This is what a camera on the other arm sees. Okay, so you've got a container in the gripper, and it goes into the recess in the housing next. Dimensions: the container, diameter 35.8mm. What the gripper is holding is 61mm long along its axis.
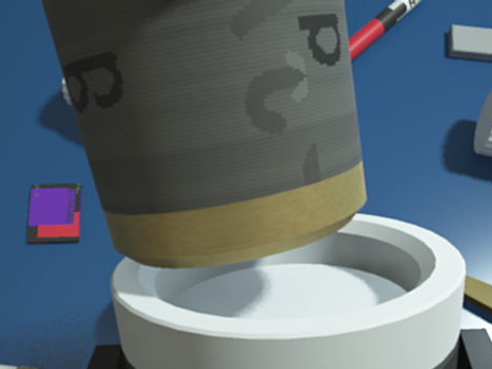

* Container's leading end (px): (242, 230)
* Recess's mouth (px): (286, 256)
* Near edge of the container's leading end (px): (239, 262)
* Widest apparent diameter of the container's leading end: 224 px
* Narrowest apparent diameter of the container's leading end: 53 px
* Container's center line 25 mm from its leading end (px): (204, 39)
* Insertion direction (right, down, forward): [0.05, 0.90, 0.42]
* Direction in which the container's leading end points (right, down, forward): [0.17, 0.91, 0.37]
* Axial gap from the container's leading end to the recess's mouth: 0.004 m
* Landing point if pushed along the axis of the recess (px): (244, 254)
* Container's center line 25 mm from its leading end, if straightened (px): (227, 36)
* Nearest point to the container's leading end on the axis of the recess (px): (285, 231)
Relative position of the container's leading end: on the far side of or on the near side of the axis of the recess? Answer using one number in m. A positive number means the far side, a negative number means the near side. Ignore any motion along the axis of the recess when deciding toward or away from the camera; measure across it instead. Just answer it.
+0.002
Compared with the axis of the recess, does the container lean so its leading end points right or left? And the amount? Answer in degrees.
Right, 7 degrees
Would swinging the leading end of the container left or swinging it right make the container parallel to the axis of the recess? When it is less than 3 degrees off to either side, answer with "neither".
Left
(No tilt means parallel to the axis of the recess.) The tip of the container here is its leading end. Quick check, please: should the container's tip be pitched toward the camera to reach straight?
No
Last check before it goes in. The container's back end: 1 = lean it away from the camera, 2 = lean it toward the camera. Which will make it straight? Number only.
2
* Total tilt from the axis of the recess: 8 degrees
